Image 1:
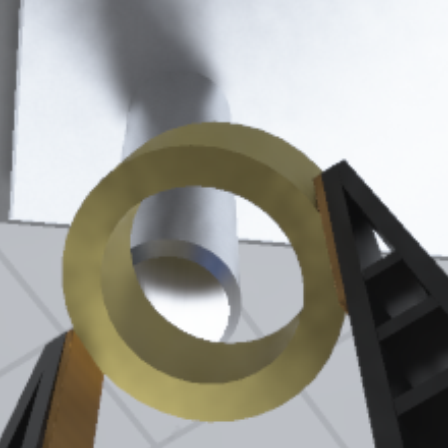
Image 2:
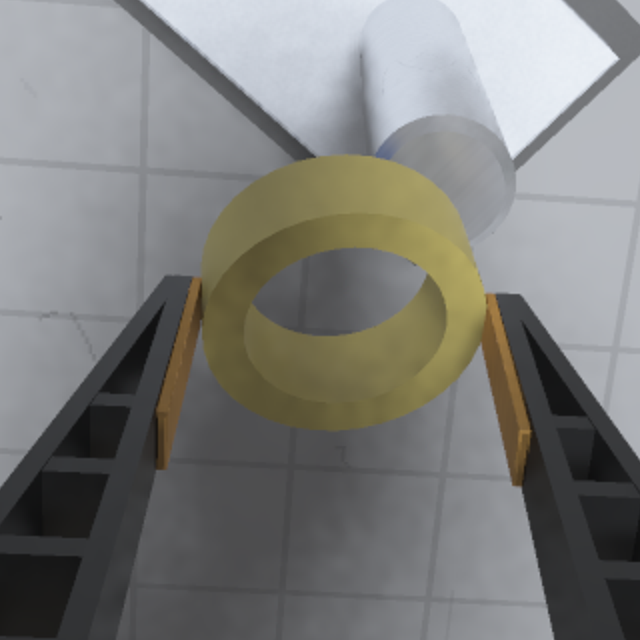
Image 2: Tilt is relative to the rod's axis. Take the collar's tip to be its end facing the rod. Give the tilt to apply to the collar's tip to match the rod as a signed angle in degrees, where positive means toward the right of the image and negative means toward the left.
+4.9°

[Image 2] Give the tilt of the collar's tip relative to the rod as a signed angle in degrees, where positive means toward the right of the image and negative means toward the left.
-4.9°

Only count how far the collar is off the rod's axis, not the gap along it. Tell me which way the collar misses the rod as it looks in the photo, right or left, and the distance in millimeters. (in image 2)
Left, 12.2 millimeters

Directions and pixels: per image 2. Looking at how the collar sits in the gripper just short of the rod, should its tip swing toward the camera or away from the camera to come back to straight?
Its tip should swing 14.1° away from the camera.

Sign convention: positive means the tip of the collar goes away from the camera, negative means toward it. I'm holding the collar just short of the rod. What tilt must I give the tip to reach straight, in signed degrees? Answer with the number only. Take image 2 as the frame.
14.1

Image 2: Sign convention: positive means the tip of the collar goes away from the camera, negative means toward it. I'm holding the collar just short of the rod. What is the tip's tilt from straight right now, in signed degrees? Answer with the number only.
-14.1

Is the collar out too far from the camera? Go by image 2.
Yes

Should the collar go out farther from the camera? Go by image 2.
No

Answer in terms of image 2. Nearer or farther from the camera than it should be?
farther
